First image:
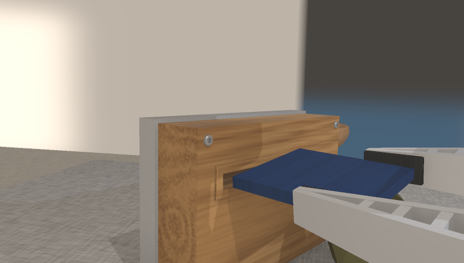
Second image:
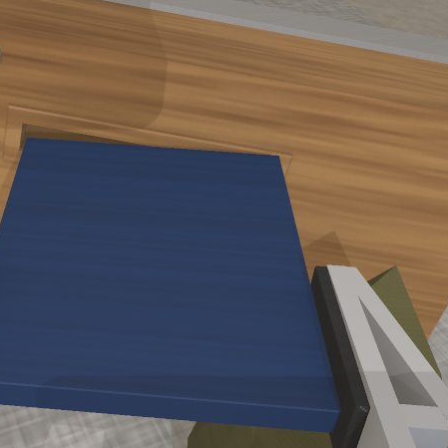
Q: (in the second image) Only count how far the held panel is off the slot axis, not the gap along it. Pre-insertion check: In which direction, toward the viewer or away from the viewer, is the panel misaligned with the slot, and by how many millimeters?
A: Toward the viewer, 3.8 mm
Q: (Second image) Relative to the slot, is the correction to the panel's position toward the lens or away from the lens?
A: Away from the lens
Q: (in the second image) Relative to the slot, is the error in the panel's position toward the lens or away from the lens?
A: Toward the lens
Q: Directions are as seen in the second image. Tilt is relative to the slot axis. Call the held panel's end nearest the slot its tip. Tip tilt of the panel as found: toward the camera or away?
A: As found, the tip is tilted 2° toward the camera.
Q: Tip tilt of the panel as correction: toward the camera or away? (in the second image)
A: As correction, the tip should be tilted 2° away from the camera.
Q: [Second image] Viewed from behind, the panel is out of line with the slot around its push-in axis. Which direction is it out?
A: Counterclockwise
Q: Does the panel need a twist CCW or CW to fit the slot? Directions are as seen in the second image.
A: It needs a 7° twist CW.
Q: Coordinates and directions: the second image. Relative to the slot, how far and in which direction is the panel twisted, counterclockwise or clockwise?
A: It's twisted 7° counterclockwise.
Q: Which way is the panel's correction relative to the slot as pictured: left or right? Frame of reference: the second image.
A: Left
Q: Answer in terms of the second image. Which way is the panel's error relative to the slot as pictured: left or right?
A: Right
